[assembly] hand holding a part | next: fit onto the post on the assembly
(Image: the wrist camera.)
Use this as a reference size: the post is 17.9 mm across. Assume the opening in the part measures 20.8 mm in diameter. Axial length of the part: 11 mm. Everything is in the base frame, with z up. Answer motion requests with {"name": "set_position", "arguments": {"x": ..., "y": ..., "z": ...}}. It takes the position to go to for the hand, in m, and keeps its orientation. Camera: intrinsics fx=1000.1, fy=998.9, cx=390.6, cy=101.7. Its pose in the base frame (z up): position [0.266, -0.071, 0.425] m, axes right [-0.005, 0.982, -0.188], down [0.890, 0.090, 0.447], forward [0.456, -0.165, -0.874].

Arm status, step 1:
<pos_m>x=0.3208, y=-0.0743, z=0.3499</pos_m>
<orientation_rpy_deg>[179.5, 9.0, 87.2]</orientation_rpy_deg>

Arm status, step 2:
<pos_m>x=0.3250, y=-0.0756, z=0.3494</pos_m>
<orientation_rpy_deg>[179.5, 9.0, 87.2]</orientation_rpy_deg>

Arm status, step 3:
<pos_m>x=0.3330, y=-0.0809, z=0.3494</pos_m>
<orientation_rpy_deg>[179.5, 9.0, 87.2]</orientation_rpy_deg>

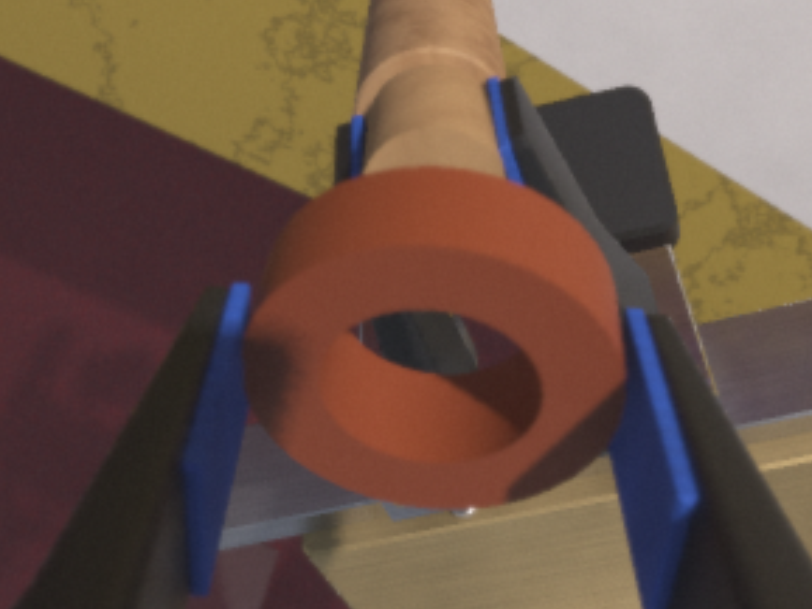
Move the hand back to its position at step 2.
{"name": "set_position", "arguments": {"x": 0.3250, "y": -0.0756, "z": 0.3494}}
